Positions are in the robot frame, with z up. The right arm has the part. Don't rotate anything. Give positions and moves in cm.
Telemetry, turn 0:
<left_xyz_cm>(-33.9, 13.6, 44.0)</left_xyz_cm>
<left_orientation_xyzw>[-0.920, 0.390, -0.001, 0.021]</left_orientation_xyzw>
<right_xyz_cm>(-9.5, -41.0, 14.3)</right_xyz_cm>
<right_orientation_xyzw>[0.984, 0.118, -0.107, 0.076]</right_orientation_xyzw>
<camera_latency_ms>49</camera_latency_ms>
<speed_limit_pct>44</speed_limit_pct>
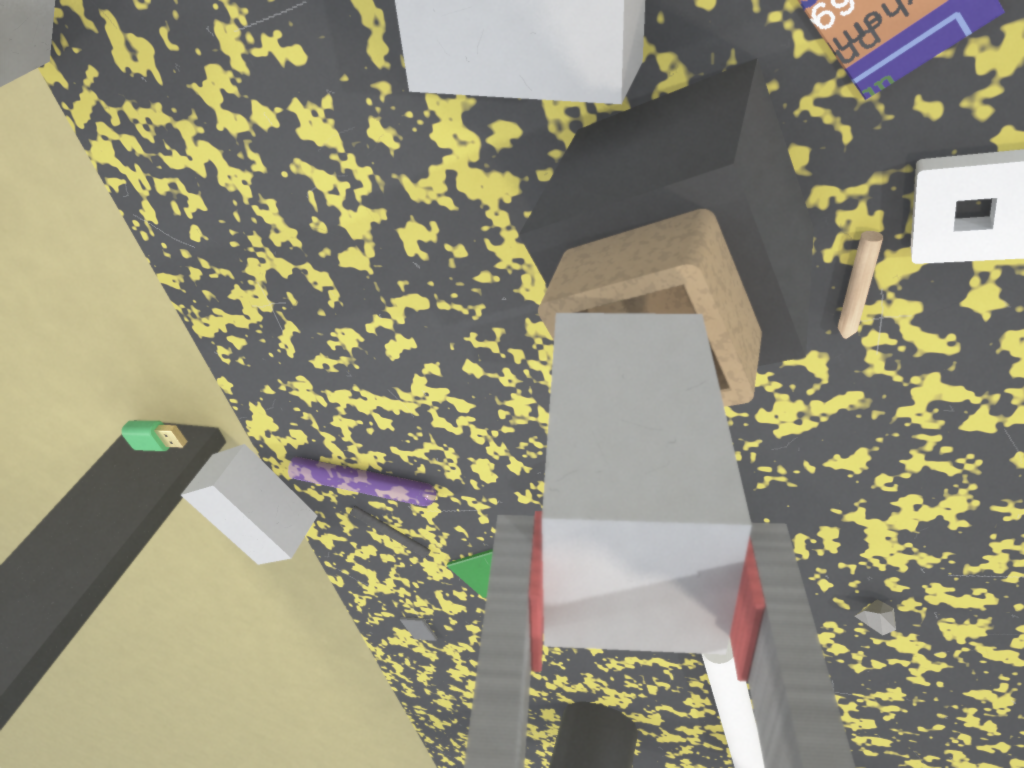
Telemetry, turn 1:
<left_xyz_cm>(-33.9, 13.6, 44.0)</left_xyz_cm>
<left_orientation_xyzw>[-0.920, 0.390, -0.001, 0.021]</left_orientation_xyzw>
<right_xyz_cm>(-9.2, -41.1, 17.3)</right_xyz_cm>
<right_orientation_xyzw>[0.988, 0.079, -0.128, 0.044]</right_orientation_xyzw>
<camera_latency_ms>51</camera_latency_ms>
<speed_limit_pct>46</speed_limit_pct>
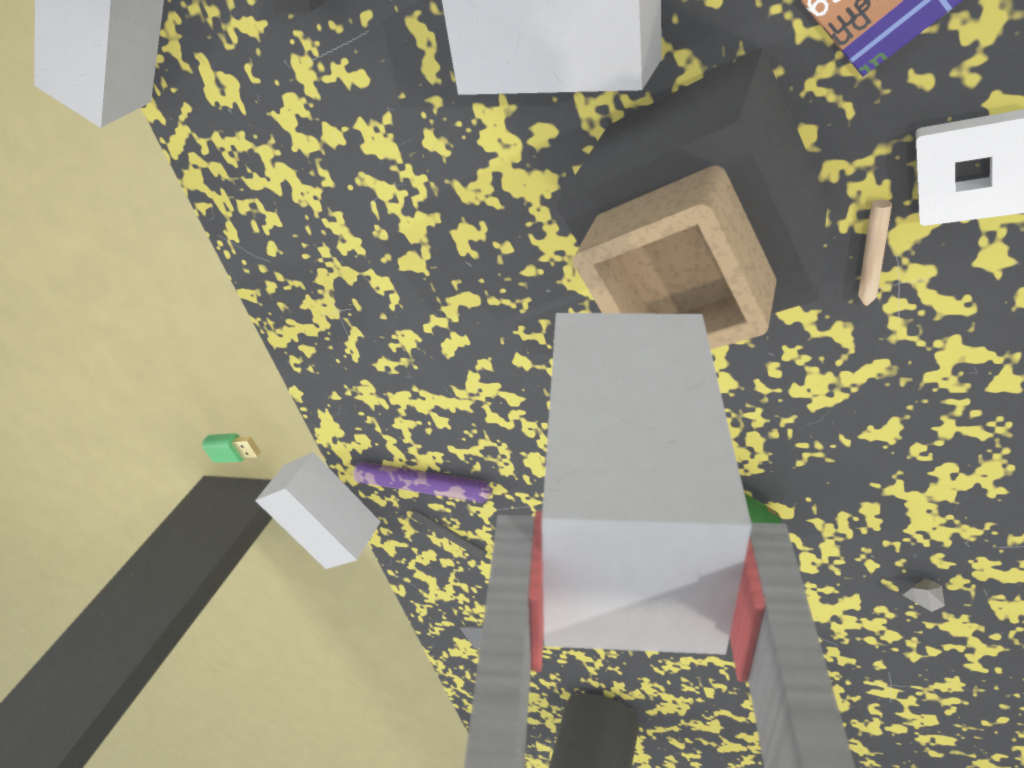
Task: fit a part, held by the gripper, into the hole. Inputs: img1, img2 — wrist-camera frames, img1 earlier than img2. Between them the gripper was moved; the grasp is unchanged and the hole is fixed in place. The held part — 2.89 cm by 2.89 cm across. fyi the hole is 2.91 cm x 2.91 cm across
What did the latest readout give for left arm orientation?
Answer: [-0.920, 0.390, -0.001, 0.021]

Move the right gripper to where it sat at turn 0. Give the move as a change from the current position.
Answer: (-0.3, 0.1, -3.0)
